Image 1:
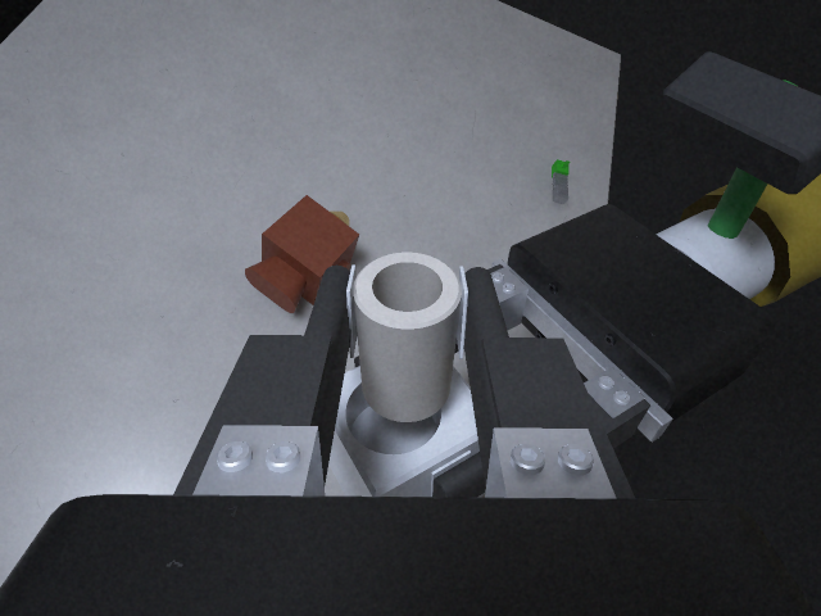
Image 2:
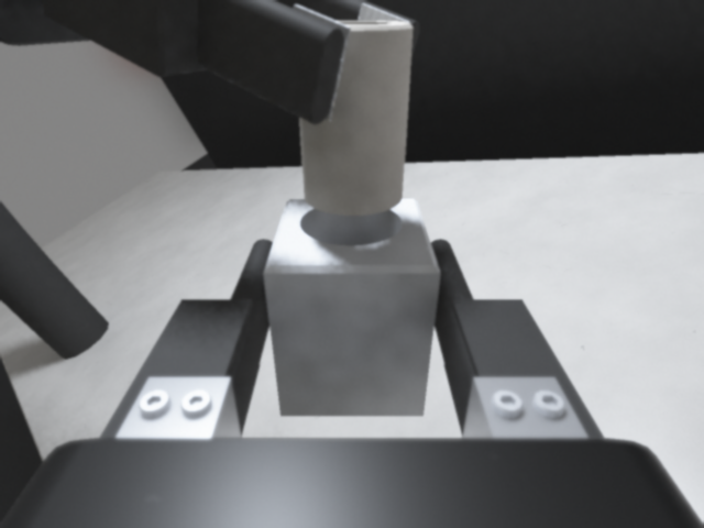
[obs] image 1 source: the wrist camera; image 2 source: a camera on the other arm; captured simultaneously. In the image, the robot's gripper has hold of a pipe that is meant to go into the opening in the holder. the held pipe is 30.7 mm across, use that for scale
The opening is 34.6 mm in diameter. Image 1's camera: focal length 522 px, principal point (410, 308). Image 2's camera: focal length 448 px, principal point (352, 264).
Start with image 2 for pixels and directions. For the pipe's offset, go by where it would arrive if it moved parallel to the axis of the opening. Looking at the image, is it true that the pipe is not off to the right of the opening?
No
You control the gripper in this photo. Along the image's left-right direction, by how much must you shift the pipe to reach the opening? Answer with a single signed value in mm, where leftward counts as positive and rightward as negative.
+1 mm
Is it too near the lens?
Yes
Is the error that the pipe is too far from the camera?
No
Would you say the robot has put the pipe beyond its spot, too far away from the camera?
No
